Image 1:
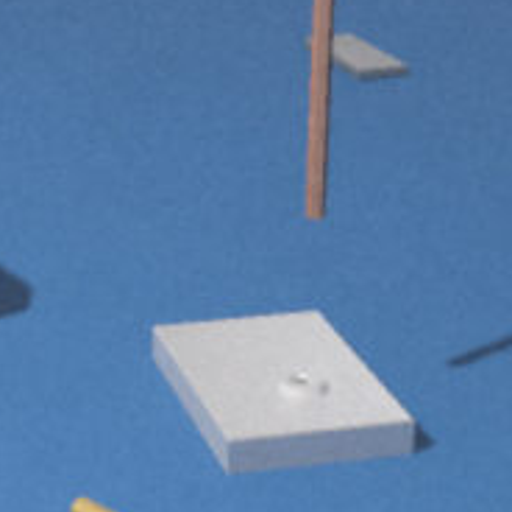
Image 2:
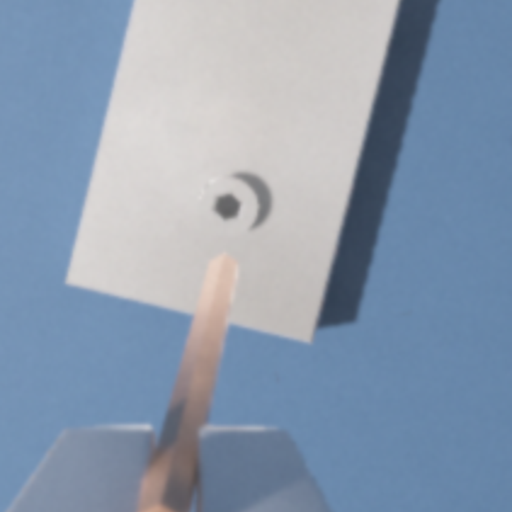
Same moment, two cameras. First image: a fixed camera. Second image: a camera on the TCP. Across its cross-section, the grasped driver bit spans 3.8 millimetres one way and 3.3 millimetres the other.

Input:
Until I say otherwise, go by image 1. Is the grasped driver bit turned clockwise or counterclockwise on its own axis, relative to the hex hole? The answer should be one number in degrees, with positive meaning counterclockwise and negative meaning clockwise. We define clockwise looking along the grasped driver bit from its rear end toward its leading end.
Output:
13

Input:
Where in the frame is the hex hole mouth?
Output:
(301, 379)

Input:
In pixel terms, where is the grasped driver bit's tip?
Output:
(315, 216)

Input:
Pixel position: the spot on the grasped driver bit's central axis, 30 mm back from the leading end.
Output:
(321, 66)

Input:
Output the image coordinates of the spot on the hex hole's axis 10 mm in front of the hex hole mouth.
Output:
(303, 334)

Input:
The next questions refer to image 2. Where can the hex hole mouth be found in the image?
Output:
(228, 207)

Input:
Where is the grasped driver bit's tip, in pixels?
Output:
(224, 268)

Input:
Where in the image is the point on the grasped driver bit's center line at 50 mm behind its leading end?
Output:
(188, 414)

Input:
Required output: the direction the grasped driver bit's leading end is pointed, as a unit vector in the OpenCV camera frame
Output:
[0.01, -0.08, 1.00]

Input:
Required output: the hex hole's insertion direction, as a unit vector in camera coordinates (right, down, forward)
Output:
[-0.01, -0.08, 1.00]

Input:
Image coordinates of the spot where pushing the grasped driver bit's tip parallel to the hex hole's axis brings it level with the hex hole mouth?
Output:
(233, 210)

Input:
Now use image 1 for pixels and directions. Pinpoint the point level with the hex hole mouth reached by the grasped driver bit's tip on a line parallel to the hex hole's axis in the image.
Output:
(305, 379)

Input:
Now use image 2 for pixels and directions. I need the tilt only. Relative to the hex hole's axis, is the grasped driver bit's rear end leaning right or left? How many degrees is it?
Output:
left, 1 degree
